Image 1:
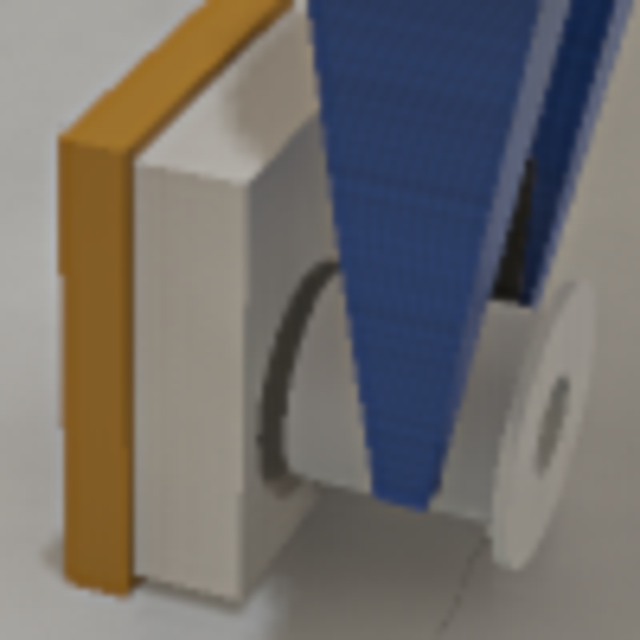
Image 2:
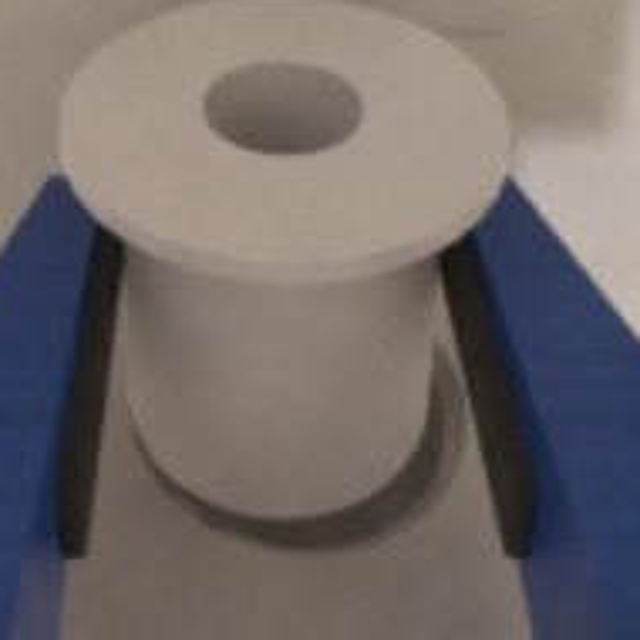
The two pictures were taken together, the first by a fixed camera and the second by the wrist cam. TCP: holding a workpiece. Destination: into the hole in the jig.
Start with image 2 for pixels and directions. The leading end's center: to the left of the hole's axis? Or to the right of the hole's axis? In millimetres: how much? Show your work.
Leading end at [278, 383], hole at [297, 392]
Gap along the axis ≈ 1.8 mm
Pushed straight in, it lands at [277, 395]
Its miss has a component of 20.2 px to the left
Scale that way ≈ 9.68 px/mm
Offset = 20.2 / 9.68 = 2.1 mm
Answer: left, 2.1 mm
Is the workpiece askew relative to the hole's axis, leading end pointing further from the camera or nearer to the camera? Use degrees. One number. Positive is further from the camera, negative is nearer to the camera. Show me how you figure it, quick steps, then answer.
If it were straight, the workpiece would be seen about 41° from end-on
It's seen about 43° from end-on
Its back end leans 43 - 41 = 2° further from the camera, so its leading end points nearer to the camera
Answer: -2
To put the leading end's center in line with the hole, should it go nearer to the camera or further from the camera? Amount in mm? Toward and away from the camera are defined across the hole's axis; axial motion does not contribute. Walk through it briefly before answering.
Image 2: leading end at [278, 383], hole at [297, 392]
Image 1: leading end at [323, 372], hole at [305, 379]
Let g be the gap along the axis, d the offset away from image 2's camera, and s the offset to the right in image 2
s ≈ -2.1 mm
In image 2 it looks 0.6 mm out along the axis: 0.66 g + 0.76 d + 0.01 s = 0.6
In image 1 it looks 2.2 mm out along the axis: 0.95 g + 0.14 d - 0.28 s = 2.2
Solving: g = 1.8 mm, d = -0.8 mm
Answer: further, 0.8 mm
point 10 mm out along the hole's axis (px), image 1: [371, 394]
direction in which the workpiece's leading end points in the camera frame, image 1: [-0.91, -0.25, 0.34]
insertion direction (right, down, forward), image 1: [-0.89, -0.23, 0.39]
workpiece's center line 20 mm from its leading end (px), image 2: [280, 225]
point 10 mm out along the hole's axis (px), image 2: [303, 319]
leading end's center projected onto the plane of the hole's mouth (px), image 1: [311, 369]
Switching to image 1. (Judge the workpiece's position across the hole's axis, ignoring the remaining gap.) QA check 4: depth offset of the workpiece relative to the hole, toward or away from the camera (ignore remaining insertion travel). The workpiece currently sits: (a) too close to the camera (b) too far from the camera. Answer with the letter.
b
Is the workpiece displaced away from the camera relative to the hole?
Yes
